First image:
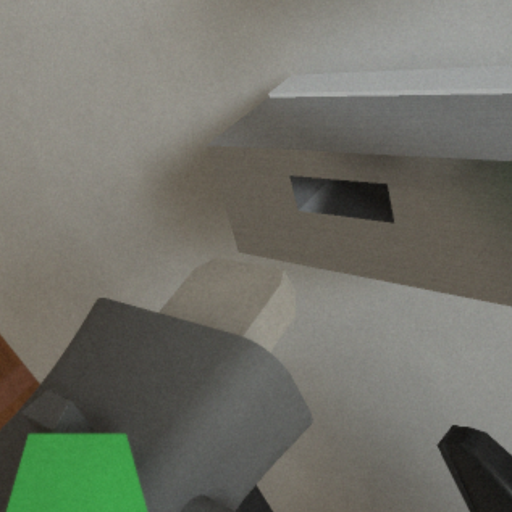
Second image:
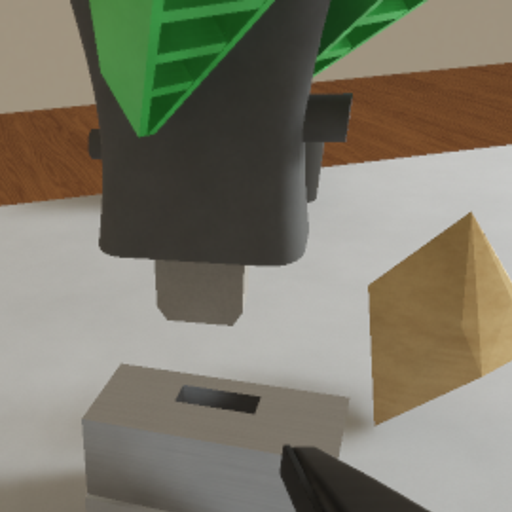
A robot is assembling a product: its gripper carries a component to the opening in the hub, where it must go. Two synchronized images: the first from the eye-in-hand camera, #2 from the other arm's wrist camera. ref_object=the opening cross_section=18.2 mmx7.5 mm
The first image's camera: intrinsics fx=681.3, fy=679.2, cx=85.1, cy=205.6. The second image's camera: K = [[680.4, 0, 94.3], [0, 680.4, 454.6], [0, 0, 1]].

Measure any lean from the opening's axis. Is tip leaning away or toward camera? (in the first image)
toward
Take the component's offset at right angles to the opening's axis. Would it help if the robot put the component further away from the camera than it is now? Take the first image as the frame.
No
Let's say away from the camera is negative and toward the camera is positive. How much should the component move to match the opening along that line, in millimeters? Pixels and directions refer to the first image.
+5 mm
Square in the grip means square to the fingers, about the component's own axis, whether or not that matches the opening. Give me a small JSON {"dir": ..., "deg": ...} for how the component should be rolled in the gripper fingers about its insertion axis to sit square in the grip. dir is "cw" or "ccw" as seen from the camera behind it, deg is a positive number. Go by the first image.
{"dir": "cw", "deg": 32}
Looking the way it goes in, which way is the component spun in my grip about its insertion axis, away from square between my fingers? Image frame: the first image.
Counterclockwise
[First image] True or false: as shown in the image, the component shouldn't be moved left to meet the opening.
True
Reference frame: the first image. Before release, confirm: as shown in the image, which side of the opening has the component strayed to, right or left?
Left
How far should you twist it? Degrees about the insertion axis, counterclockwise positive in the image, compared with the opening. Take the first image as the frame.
-3
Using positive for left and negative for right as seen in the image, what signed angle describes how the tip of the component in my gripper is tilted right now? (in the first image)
7°
